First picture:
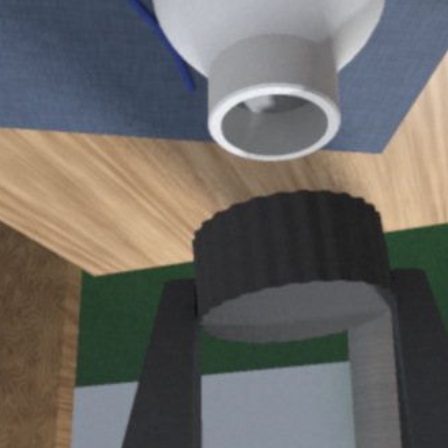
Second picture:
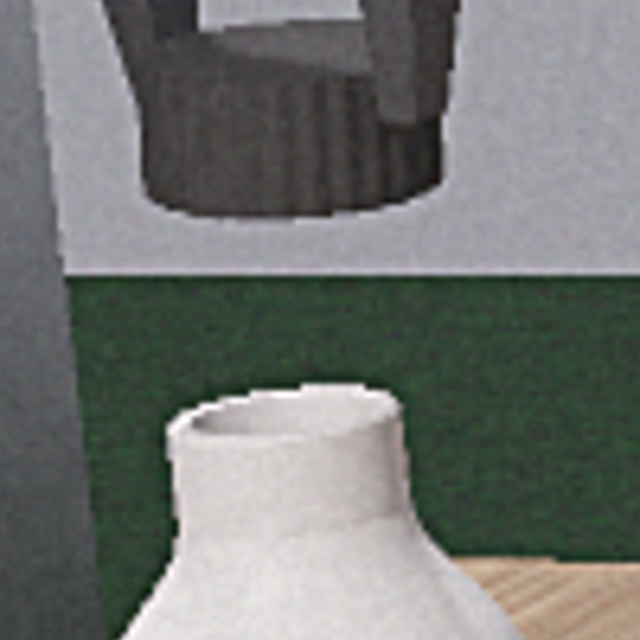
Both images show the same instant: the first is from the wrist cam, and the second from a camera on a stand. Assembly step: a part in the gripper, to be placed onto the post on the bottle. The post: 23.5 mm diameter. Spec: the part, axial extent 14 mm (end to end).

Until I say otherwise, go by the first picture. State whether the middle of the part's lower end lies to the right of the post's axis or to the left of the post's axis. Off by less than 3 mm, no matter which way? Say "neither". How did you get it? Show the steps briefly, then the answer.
Leading end at (286, 235), post at (274, 127)
Gap along the axis ≈ 22.7 mm
Pushed straight on, it lands at (281, 114)
Its miss has a component of 7.6 px to the right
Scale that way ≈ 5.7 px/mm
Offset = 7.6 / 5.7 = 1.3 mm
So: neither
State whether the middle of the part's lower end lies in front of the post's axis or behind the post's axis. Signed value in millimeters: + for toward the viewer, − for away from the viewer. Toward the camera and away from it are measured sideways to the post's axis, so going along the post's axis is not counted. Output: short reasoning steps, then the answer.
The first picture: leading end at (286, 235), post at (274, 127)
The second picture: leading end at (293, 184), post at (283, 413)
Let g be the gap along the axis, d the offset away from the first picture's camera, and s the offset to the right in the first picture
s ≈ 1.3 mm
In the first picture it looks 16.9 mm out along the axis: 0.83 g + 0.55 d = 16.9
In the second picture it looks 22.6 mm out along the axis: 0.98 g - 0.14 d - 0.15 s = 22.6
Solving: g = 22.7 mm, d = -3.6 mm
So: 3.6
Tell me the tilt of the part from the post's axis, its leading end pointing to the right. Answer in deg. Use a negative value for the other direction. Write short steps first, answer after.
Leading end at (286, 235)
10 mm back along its center line: (294, 293)
If it were straight, that would be at (289, 294)
The difference has a component of 5.6 px to the right
At about 6.37 px/mm, that's 5.6 / 6.37 = 0.9 mm
Its tail end leans asin(0.9 / 10) = 5° that way, so its leading end points to the left
So: -5
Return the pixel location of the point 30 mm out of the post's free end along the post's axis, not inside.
(280, 286)
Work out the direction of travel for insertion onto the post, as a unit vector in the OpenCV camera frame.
[-0.03, -0.95, 0.30]
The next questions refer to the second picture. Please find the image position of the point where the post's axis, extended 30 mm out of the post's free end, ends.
(250, 119)
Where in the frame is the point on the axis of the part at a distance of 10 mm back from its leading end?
(288, 86)
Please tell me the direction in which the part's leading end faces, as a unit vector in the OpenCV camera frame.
[0.05, 0.99, 0.12]
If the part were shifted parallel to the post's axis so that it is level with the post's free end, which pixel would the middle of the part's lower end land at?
(318, 405)
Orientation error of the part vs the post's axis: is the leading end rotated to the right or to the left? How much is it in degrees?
left, 3°
